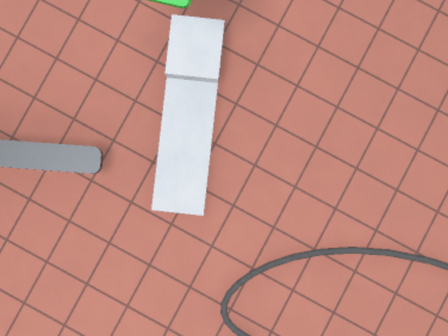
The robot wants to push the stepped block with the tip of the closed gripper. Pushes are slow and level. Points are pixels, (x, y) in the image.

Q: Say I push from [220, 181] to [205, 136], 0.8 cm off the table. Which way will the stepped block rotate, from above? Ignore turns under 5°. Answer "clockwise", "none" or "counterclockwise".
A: clockwise
